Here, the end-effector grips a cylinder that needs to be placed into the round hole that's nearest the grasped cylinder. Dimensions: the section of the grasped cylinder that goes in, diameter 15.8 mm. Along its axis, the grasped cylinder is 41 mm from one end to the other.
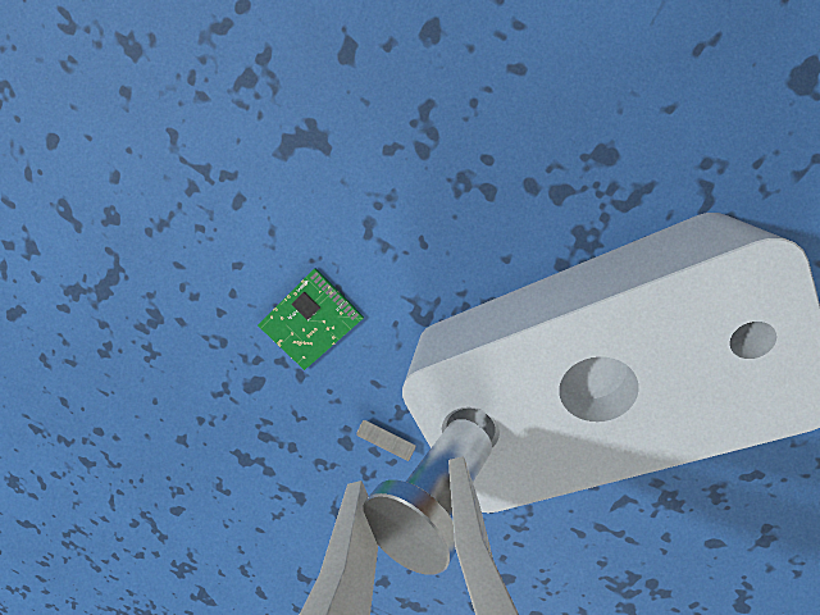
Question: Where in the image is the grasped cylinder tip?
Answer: [469, 438]
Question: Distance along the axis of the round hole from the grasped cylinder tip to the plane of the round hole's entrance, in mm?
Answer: 3.9 mm
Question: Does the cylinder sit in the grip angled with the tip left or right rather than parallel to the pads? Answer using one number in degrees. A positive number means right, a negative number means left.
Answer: 30
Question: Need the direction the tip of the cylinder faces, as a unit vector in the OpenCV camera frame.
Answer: [0.52, -0.42, 0.75]
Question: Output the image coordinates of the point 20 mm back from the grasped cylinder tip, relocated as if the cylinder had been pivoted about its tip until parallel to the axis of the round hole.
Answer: [466, 482]
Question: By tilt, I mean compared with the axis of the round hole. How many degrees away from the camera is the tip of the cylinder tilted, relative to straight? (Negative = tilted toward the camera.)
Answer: -6°
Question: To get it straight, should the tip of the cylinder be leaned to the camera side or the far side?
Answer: Lean it 6° to the far side.
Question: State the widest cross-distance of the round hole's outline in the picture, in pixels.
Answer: 50
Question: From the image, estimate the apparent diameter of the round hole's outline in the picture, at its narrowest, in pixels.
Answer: 40
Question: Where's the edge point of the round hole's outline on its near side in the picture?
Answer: [471, 410]
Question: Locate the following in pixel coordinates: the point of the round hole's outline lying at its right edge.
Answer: [495, 434]
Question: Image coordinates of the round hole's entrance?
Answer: [470, 431]
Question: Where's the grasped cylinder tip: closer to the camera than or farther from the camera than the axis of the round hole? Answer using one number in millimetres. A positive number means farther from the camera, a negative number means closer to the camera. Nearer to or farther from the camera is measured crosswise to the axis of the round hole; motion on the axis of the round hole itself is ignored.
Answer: 0.0
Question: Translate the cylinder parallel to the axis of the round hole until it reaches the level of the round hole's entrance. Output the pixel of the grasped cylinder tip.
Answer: [470, 431]
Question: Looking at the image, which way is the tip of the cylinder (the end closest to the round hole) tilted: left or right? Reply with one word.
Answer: right
